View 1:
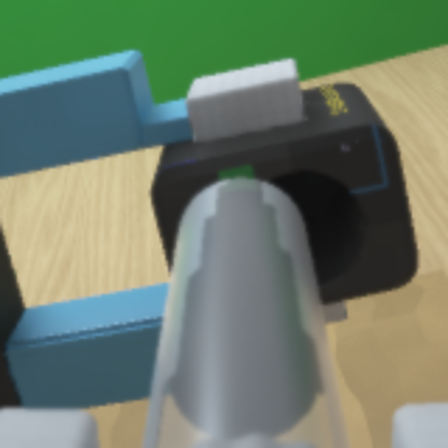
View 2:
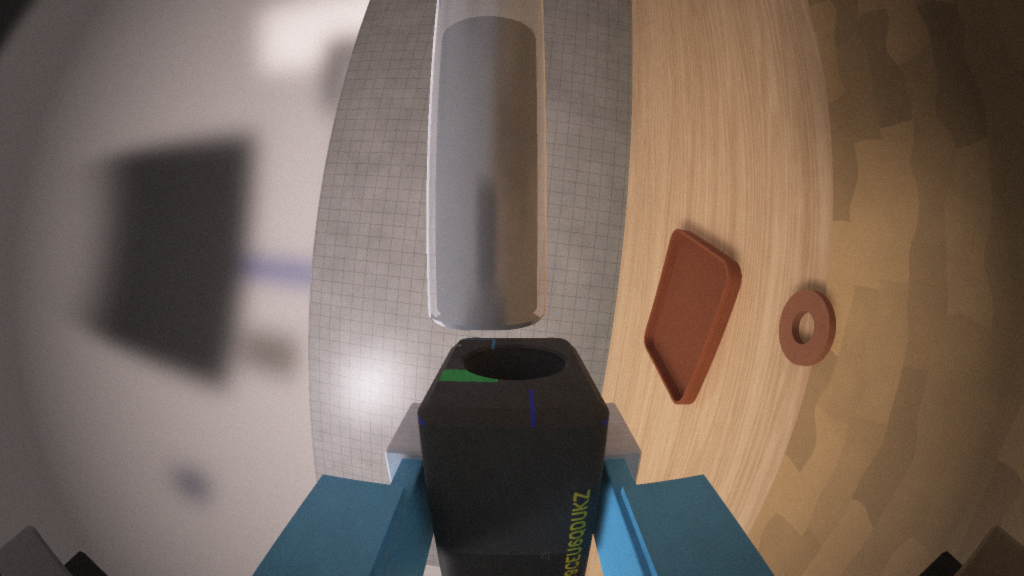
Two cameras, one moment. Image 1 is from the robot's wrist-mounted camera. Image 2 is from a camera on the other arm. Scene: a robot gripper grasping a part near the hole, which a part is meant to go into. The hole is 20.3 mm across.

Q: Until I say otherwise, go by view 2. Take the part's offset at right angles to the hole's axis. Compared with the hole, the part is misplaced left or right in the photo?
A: Left
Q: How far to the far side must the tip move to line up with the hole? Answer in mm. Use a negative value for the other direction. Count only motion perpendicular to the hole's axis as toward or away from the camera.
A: 9.2
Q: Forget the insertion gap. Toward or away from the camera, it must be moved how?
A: Away from the camera
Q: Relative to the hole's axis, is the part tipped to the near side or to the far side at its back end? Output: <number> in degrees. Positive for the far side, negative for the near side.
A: 0.0
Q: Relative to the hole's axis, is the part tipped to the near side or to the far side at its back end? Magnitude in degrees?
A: 0.0 degrees
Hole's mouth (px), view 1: (303, 231)
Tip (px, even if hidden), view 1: (242, 237)
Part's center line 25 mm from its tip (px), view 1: (243, 297)
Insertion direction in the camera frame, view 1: [-0.03, -0.16, 0.99]
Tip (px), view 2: (487, 318)
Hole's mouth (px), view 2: (514, 359)
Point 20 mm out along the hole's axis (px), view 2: (514, 258)
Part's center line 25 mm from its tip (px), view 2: (486, 166)
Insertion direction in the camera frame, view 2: [0.00, 0.99, 0.13]
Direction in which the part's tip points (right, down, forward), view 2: [0.00, 0.99, 0.13]
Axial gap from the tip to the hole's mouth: 10.6 mm
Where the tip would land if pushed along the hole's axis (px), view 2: (488, 377)
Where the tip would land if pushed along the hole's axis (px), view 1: (241, 217)
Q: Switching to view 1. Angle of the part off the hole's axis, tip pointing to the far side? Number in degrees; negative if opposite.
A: -0.1
